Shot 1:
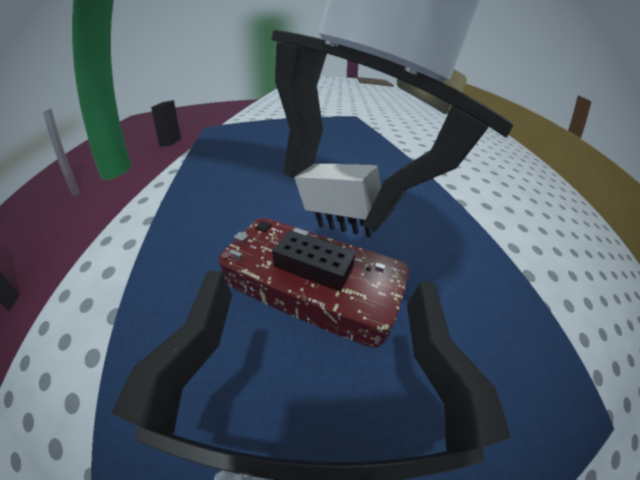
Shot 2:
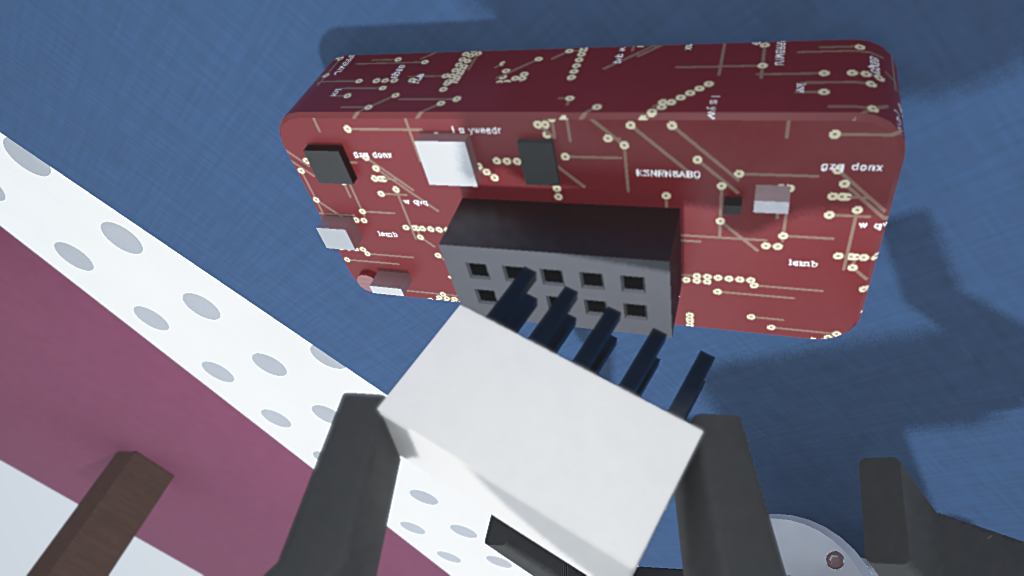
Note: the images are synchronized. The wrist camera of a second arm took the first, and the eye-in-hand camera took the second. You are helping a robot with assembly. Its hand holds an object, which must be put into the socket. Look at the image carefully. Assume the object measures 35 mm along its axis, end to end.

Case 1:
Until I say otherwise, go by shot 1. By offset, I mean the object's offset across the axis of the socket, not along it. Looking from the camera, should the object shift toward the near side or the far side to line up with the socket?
Near side
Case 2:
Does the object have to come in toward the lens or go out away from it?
in
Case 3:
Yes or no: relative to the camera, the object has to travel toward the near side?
Yes
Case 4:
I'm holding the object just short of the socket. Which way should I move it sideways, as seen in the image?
Left.
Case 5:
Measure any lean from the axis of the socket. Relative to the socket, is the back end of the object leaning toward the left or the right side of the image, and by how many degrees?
Toward the left side, 16 degrees
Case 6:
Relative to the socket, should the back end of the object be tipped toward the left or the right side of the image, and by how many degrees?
Toward the right side, 16 degrees
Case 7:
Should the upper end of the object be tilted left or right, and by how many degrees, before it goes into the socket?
Right, 16 degrees
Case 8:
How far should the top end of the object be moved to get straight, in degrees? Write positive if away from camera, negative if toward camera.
-4°
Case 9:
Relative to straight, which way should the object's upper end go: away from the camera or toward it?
Its upper end should go toward the camera.
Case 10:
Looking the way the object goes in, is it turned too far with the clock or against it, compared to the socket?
With it
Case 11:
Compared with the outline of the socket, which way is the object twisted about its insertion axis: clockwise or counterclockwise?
It's twisted clockwise.
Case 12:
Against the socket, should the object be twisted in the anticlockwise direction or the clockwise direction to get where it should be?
anticlockwise
